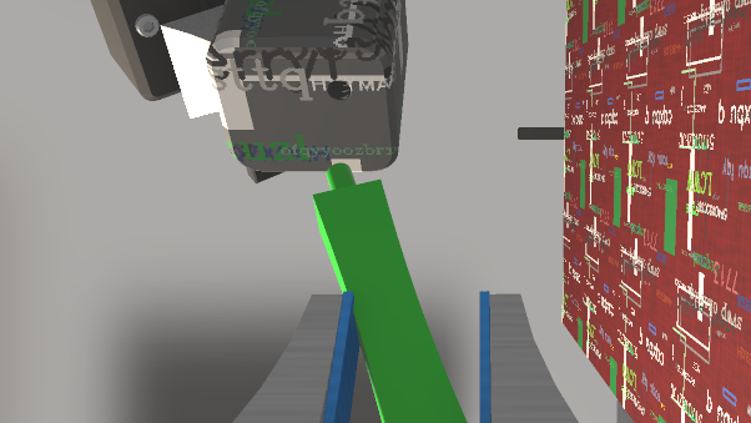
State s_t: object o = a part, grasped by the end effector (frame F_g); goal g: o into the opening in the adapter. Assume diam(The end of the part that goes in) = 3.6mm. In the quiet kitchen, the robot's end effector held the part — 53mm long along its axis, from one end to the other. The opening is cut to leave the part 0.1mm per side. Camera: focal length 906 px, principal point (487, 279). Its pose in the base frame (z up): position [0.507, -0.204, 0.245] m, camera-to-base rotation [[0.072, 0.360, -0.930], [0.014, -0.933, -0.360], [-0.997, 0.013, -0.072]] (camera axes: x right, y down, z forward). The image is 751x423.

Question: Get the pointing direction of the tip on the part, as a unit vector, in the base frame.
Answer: [-0.83, 0.48, 0.27]
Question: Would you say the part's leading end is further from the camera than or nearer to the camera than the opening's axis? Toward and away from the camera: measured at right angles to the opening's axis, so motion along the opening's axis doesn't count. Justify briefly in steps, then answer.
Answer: Tip at (338, 171), opening at (339, 90)
Gap along the axis ≈ 22.1 mm
Pushed straight in, it lands at (353, 78)
Its miss has a component of 14.1 px nearer to the camera
Scale that way ≈ 5.15 px/mm
Offset = 14.1 / 5.15 = 2.7 mm
=> Nearer
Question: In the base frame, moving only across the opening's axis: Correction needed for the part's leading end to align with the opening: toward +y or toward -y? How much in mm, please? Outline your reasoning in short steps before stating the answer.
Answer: Move to the right ≈ -1.8 mm, along [-0.05, -0.20, -0.98]
Move further from the camera ≈ 2.7 mm, along [-0.45, -0.87, 0.20]
y: -1.8 × -0.2 + 2.7 × -0.87 = -2.0 mm
=> -y, 2.0 mm
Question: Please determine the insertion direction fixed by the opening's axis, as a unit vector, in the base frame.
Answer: [-0.89, 0.45, -0.05]
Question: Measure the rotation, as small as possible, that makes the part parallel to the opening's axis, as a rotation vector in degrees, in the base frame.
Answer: [-9, -17, 3]
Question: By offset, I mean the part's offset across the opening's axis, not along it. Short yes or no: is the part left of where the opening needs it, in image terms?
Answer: No
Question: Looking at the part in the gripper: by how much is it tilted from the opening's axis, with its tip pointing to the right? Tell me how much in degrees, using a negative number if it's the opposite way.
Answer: -19
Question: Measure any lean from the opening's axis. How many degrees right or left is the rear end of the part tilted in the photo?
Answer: 19° right.
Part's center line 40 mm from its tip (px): (416, 406)
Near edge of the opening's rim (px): (340, 80)
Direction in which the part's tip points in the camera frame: [-0.32, -0.75, 0.58]
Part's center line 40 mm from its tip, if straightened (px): (300, 409)
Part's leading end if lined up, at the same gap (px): (323, 183)
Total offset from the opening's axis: 3.3 mm
